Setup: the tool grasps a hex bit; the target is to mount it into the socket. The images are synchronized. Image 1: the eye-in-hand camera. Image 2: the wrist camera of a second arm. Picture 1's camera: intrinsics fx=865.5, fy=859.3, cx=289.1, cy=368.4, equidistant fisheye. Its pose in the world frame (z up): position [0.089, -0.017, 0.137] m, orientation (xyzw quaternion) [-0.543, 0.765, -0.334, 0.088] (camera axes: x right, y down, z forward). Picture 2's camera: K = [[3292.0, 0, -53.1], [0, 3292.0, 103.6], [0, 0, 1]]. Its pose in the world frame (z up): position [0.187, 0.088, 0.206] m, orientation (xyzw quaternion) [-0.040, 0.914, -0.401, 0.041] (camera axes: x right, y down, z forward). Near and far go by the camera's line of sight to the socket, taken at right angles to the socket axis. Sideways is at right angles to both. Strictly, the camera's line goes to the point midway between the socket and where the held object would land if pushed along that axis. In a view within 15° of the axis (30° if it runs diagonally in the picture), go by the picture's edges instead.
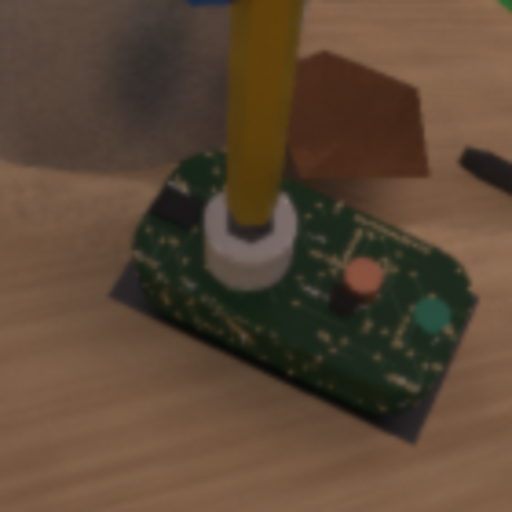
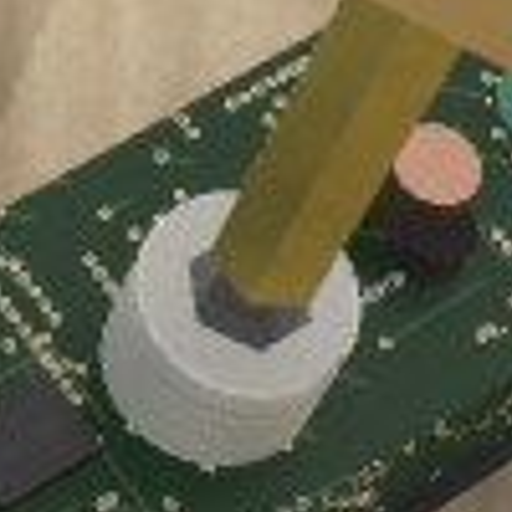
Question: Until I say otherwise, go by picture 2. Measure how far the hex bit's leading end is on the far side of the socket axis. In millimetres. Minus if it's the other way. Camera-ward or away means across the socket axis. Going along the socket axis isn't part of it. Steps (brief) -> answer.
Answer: Picture 2: tip at (269, 257), socket at (249, 291)
Picture 1: tip at (251, 206), socket at (250, 220)
Let g be the gap along the axis, d the offset away from picture 2's camera, and s the offset to the right in picture 2
s ≈ 0.1 mm
In picture 2 it looks 2.8 mm out along the axis: 0.52 g + 0.86 d = 2.8
In picture 1 it looks 0.0 mm across the axis (right is positive): 1.0 d + 0.05 s = 0.0
Solving: g = 5.4 mm, d = 0.0 mm
Answer: 0.0
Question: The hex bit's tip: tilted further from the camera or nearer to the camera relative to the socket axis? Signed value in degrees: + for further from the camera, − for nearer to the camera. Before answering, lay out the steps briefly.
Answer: If it were straight, the hex bit would be seen about 32° from end-on
It's seen about 32° from end-on
Its back end leans 32 - 32 = 0°
Answer: 0
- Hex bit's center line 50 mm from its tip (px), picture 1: (266, 17)
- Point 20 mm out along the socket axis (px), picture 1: (254, 162)
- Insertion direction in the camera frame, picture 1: [-0.08, 0.33, 0.94]
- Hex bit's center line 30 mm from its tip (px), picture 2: (389, 41)
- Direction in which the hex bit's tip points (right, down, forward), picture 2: [-0.17, 0.50, 0.85]
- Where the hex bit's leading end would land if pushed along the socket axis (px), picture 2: (250, 291)
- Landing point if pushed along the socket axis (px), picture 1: (250, 221)
